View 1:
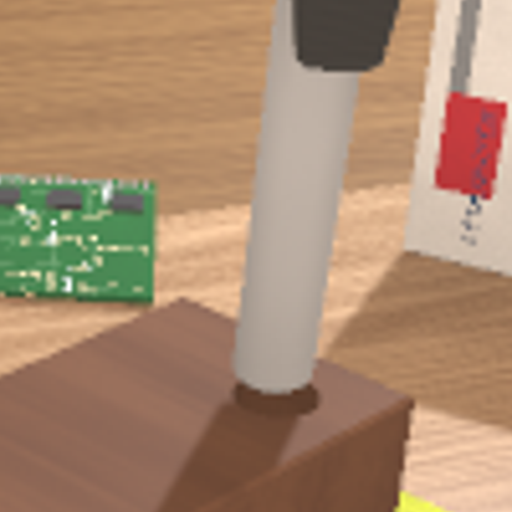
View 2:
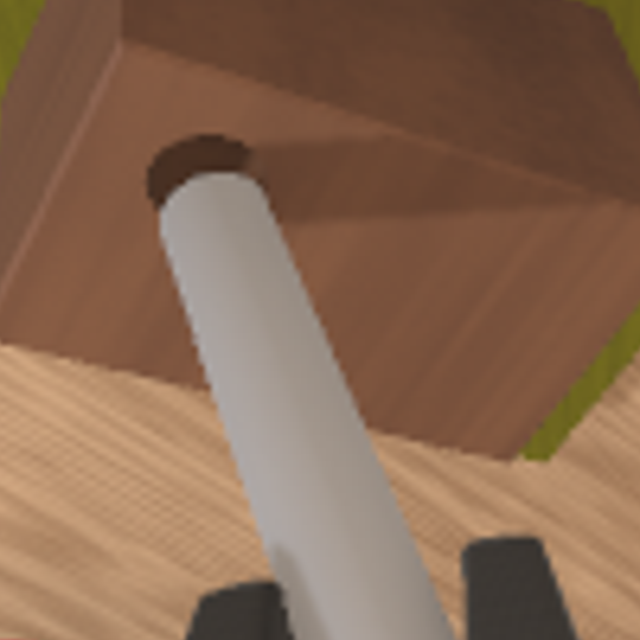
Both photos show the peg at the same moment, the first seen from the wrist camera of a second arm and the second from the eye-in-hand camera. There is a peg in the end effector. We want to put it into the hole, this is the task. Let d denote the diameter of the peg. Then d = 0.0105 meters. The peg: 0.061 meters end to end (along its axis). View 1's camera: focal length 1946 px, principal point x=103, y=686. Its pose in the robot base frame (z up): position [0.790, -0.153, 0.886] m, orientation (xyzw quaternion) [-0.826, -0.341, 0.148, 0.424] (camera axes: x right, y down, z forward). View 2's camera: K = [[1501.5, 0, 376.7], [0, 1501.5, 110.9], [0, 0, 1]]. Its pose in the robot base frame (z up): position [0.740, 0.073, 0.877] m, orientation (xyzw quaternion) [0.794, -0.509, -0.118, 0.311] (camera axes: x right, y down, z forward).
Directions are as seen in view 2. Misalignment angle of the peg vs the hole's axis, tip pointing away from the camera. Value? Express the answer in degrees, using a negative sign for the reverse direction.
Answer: 4
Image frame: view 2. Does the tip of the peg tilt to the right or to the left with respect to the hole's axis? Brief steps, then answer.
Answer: Tip at x=211, y=212
30 mm back along its center line: x=296, y=434
If it were straight, that would be at x=227, y=461
The difference has a component of 70.4 px to the right
At about 12.48 px/mm, that's 70.4 / 12.48 = 5.6 mm
Its tail end leans asin(5.6 / 30) = 11° that way, so its tip points to the left
Final answer: left
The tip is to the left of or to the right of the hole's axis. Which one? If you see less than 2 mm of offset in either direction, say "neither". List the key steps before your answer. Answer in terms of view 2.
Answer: Tip at x=211, y=212, hole at x=206, y=181
Gap along the axis ≈ 3.6 mm
Pushed straight in, it lands at x=210, y=188
Its miss has a component of 3.0 px to the right
Scale that way ≈ 10.3 px/mm
Offset = 3.0 / 10.3 = 0.3 mm
Final answer: neither
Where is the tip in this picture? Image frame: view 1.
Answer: x=272, y=370
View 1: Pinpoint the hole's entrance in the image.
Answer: x=276, y=395
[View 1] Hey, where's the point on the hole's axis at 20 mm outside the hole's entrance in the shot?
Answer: x=292, y=253
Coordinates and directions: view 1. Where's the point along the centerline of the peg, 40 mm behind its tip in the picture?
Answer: x=310, y=96
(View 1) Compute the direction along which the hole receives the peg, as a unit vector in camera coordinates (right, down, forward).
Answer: [-0.04, 0.80, 0.60]
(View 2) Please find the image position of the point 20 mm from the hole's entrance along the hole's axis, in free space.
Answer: x=215, y=331
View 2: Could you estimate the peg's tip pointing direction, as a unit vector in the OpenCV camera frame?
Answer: [-0.31, -0.54, 0.78]
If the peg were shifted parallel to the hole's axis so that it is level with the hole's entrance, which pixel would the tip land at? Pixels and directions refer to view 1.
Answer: x=269, y=395
